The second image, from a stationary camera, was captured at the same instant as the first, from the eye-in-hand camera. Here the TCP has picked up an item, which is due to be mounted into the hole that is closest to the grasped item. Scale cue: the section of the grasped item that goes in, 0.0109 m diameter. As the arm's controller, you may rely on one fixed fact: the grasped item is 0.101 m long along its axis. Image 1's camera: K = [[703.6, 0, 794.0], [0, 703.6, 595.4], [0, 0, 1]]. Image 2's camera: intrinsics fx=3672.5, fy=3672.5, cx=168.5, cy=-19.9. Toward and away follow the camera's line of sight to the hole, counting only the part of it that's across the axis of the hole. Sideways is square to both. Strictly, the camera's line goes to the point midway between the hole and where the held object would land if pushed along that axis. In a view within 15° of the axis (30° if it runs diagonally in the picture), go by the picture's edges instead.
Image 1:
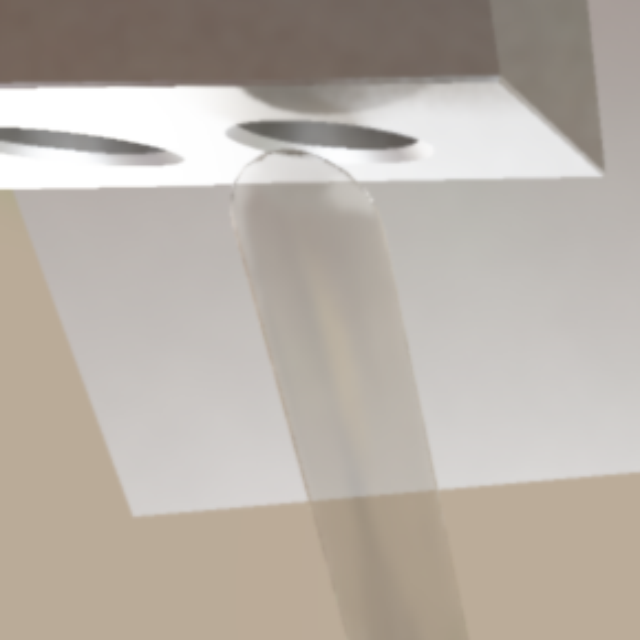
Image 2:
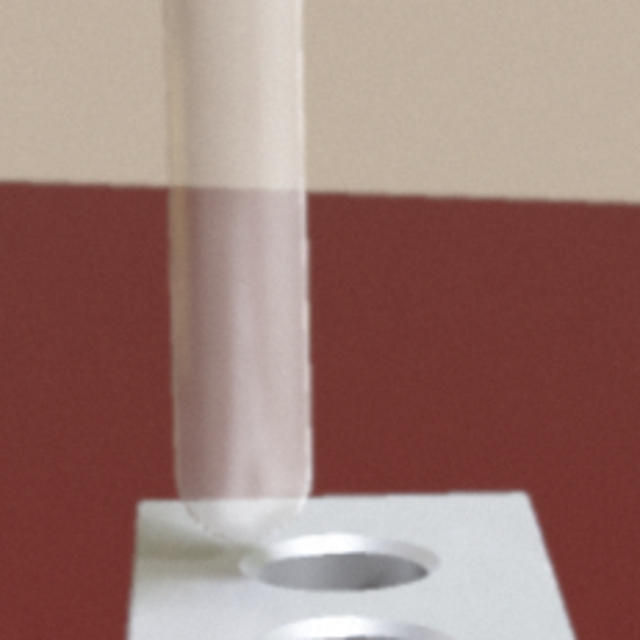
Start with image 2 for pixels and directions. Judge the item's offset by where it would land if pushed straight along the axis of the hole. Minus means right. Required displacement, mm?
-7.7 mm
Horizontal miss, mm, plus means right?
-7.7 mm
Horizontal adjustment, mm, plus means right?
7.7 mm
